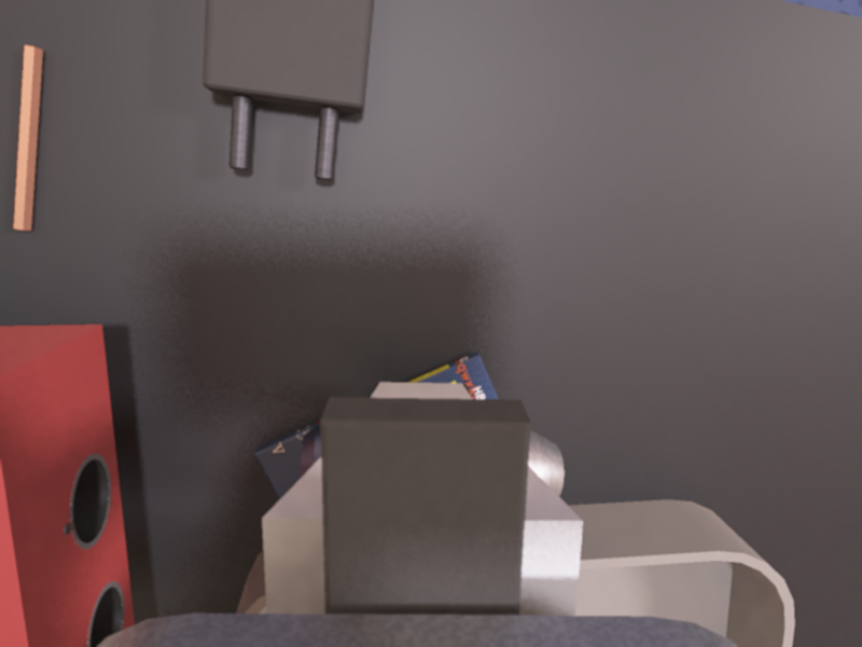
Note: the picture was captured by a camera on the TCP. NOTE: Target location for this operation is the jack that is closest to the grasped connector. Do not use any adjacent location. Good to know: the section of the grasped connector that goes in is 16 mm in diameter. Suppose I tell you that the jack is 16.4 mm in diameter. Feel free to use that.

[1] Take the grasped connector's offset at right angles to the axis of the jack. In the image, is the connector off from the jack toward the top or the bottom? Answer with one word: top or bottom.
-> top
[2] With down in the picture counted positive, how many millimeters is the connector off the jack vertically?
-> -6 mm
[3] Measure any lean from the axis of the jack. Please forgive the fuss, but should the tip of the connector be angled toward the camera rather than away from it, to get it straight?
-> No
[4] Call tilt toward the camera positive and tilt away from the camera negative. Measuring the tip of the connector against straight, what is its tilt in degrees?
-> +7°
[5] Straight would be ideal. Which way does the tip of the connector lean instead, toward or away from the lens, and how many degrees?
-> Toward the lens, 7°
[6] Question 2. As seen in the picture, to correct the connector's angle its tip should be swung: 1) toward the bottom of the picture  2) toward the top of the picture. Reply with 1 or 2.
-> 1
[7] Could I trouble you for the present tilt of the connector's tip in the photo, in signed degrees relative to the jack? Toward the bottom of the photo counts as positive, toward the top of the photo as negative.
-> -4°
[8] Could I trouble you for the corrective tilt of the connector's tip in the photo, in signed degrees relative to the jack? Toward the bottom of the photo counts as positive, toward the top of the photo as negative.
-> +4°
